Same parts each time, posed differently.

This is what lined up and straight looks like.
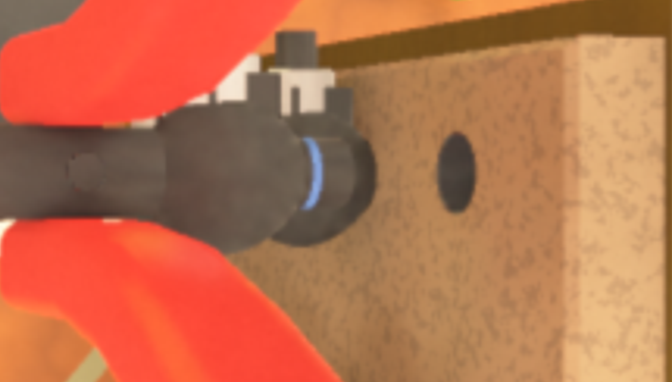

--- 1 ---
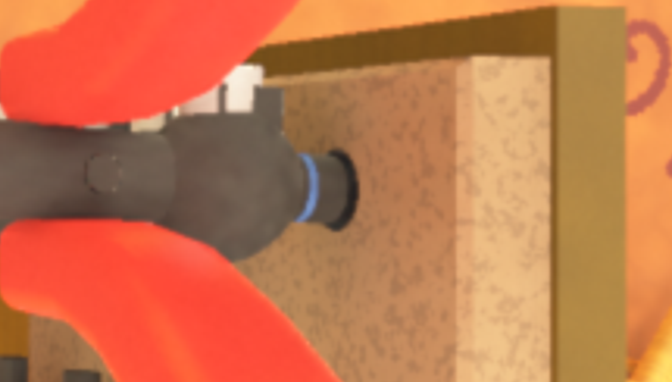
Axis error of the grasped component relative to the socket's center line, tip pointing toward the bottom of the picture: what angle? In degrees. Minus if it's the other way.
3
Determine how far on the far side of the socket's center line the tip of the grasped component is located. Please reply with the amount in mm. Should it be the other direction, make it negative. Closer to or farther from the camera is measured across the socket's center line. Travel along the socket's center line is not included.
0
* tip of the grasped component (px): (329, 190)
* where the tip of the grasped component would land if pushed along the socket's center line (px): (334, 190)

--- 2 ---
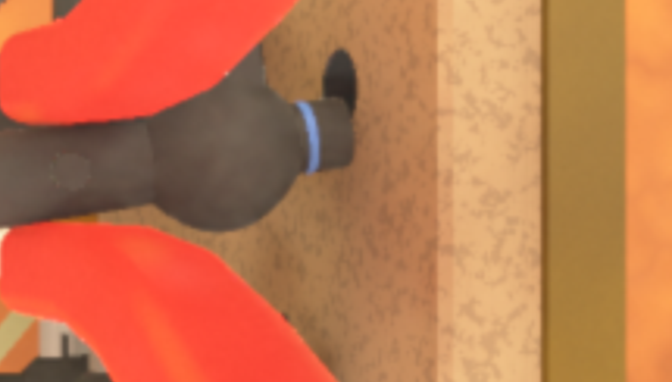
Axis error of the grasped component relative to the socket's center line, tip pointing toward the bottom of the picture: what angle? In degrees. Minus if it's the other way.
-8
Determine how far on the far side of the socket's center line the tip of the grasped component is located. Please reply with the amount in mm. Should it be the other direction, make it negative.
-3
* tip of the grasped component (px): (343, 132)
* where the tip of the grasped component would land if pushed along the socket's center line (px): (350, 132)

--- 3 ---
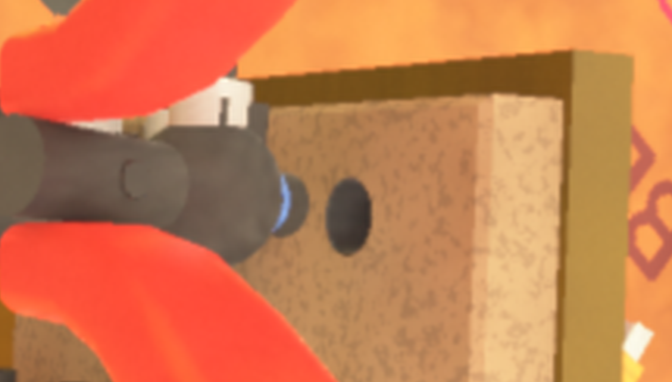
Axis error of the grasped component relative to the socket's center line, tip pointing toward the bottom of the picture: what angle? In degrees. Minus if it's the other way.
4
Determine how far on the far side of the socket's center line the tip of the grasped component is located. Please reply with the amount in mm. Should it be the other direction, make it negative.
2
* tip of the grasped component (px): (285, 205)
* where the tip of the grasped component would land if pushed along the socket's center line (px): (333, 207)
